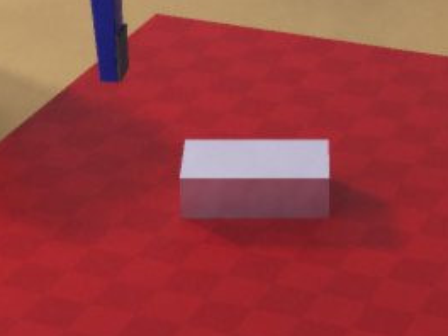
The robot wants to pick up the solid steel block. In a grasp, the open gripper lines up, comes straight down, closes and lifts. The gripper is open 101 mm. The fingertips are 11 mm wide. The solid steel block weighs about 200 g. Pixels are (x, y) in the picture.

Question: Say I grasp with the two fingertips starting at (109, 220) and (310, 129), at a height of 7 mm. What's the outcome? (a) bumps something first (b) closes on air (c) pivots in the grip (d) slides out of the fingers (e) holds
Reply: d
